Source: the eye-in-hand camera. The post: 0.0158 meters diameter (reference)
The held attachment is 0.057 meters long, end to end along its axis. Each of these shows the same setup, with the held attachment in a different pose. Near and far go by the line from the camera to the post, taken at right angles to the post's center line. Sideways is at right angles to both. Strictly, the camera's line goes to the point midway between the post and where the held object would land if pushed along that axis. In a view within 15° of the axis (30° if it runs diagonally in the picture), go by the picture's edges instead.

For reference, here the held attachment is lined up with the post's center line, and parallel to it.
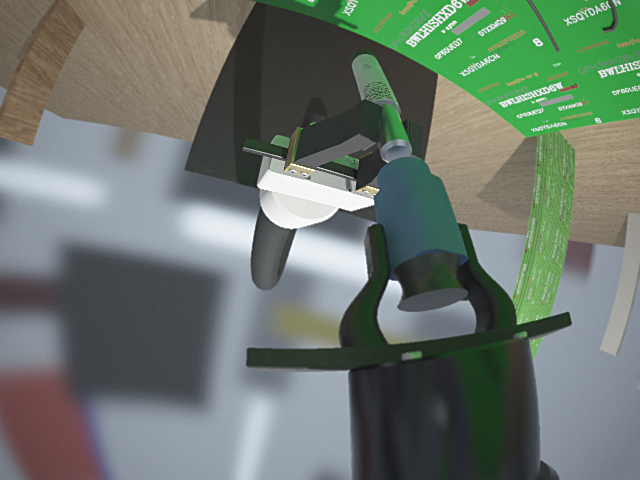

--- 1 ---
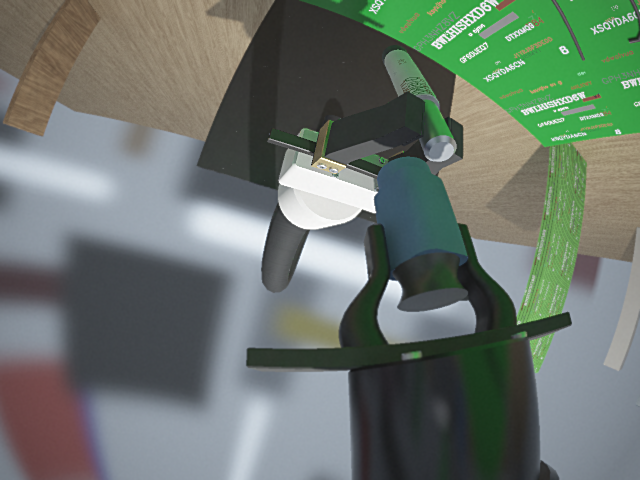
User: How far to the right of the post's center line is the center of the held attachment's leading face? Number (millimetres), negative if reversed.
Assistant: -19.9

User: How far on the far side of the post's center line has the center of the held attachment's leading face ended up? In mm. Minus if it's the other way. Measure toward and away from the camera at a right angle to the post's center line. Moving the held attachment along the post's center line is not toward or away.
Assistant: 1.1

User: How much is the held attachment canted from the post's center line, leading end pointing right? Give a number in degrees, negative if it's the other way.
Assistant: -2

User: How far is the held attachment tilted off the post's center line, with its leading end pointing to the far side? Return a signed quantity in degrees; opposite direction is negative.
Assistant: -2
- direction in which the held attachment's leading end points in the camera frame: [-0.02, -0.86, 0.50]

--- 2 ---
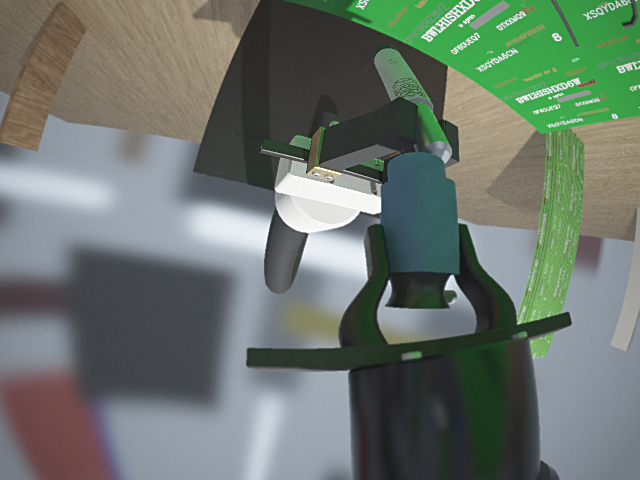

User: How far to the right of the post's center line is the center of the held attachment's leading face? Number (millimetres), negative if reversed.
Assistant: -9.7

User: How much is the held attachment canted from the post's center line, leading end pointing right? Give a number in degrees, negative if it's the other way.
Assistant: 14

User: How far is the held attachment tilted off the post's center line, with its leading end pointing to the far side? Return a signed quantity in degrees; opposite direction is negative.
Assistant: -14
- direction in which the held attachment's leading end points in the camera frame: [0.06, -0.98, 0.18]

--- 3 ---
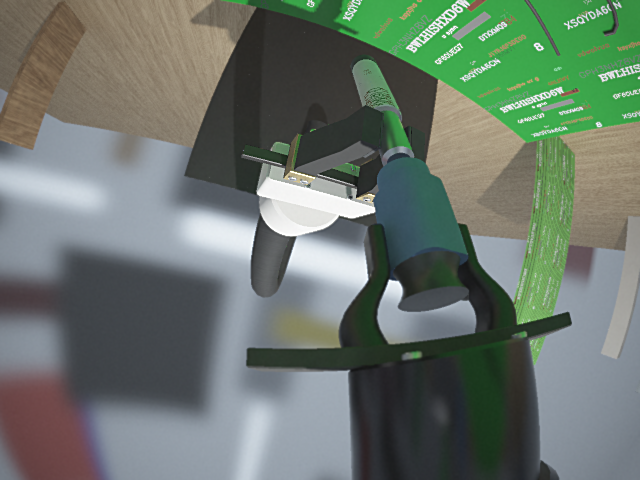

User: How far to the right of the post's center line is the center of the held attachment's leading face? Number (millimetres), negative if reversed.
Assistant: -0.2

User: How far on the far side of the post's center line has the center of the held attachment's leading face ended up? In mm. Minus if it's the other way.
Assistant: 0.4

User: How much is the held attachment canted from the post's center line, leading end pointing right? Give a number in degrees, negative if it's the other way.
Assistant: 0

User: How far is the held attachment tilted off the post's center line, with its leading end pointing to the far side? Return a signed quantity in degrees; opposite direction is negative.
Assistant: 0
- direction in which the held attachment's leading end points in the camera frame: [-0.02, -0.85, 0.52]

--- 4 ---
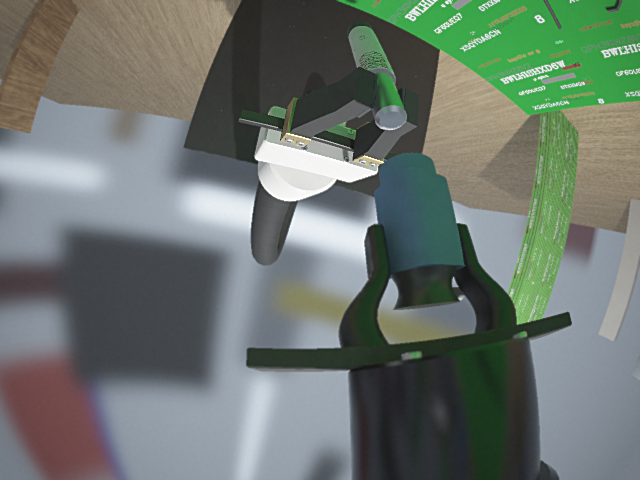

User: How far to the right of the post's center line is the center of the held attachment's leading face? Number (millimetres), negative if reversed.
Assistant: 0.4

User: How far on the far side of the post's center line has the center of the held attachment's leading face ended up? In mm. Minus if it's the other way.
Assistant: 4.3

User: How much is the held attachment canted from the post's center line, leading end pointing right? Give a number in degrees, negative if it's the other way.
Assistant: 3

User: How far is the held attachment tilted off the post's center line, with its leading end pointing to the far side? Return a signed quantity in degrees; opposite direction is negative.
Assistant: -7
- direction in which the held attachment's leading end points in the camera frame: [-0.03, -0.95, 0.31]

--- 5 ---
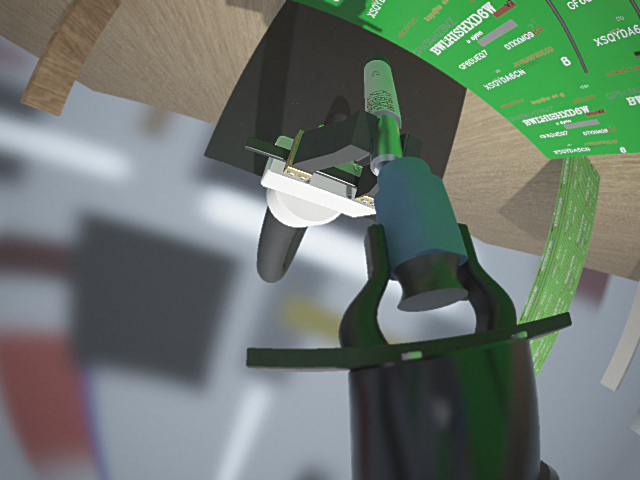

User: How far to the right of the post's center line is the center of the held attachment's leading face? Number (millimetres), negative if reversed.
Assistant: 7.2

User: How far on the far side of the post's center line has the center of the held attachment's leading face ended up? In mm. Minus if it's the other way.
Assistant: -0.5

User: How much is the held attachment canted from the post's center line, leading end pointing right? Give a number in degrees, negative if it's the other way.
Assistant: -7
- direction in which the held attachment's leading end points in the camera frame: [-0.02, -0.86, 0.50]

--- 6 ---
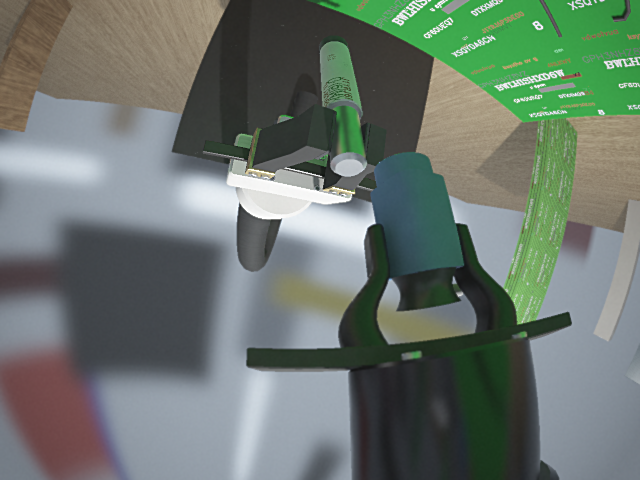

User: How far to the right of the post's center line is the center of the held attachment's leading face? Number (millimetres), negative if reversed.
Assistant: 22.3

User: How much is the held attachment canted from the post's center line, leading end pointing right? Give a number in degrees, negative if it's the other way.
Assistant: -2

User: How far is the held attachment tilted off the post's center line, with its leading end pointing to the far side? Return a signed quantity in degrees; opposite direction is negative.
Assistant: -11
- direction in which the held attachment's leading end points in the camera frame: [-0.11, -0.96, 0.24]

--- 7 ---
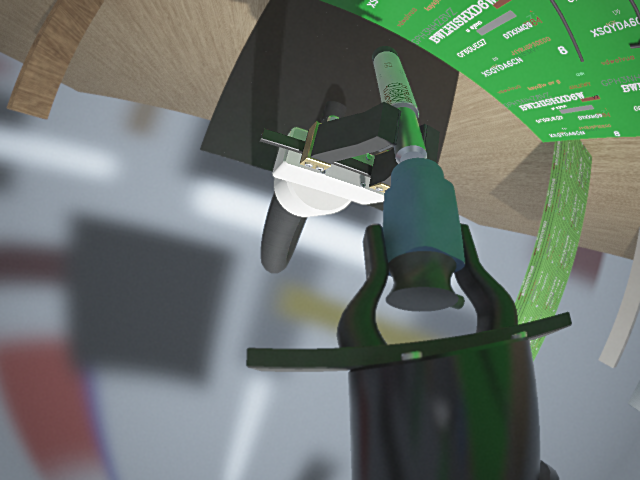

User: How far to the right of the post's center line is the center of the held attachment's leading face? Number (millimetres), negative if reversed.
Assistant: 0.9

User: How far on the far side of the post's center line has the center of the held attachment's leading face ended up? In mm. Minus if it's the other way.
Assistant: -2.4

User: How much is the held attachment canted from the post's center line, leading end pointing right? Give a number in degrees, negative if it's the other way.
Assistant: 4

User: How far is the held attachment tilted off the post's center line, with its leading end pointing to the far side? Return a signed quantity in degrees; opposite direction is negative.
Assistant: 6
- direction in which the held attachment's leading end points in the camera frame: [0.16, -0.85, 0.50]
